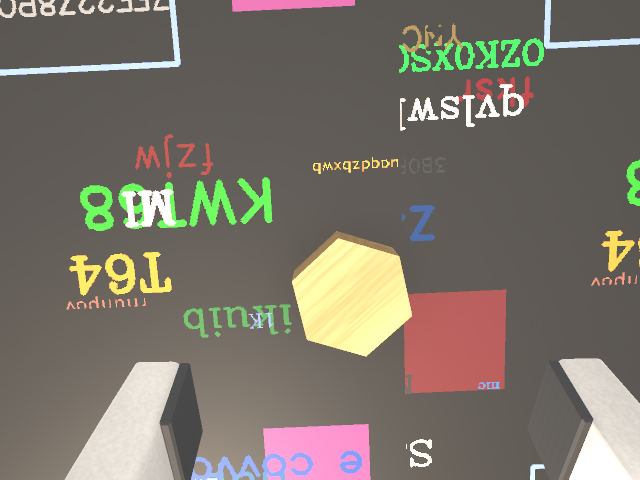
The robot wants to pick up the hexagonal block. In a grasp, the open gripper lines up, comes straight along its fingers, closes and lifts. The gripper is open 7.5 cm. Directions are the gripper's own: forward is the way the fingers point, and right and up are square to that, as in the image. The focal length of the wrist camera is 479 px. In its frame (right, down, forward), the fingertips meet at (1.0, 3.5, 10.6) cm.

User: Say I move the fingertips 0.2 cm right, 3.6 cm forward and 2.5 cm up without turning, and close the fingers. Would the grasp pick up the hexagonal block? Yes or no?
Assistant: No

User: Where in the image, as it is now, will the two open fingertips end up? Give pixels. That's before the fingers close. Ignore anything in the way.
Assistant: (222, 223) and (510, 220)
